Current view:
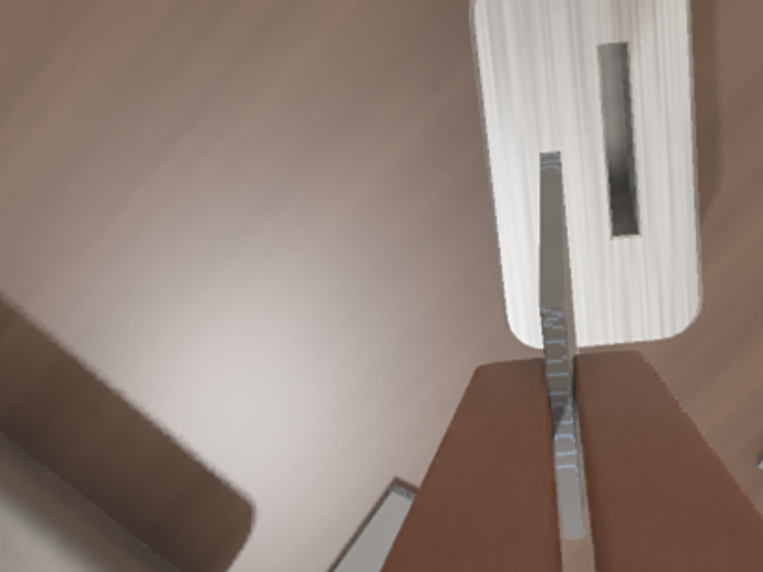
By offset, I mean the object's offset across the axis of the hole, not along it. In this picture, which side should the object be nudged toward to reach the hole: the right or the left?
It should be nudged toward the right.
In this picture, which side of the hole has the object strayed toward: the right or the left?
It has strayed toward the left.
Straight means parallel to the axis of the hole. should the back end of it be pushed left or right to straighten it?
right
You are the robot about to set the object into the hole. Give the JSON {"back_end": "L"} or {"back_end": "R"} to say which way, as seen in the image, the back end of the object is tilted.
{"back_end": "L"}
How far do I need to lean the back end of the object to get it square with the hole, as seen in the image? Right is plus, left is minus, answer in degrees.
2°
